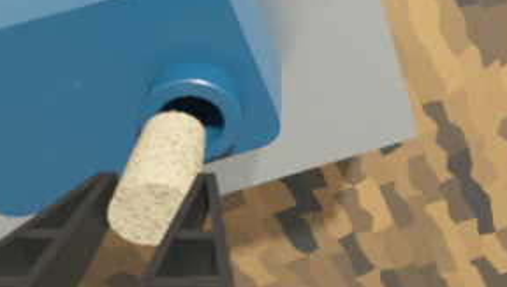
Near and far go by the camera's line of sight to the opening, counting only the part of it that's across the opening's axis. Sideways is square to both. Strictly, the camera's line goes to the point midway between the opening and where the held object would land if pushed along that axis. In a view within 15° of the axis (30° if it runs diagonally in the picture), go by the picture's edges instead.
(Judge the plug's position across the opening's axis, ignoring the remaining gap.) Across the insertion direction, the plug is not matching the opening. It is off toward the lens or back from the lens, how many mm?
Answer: Back from the lens, 2 mm.
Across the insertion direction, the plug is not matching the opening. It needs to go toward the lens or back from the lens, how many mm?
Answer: Toward the lens, 2 mm.
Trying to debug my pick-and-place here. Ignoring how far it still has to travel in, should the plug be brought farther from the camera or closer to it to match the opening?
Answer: Closer
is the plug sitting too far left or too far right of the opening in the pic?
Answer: too far left
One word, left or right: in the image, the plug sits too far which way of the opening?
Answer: left
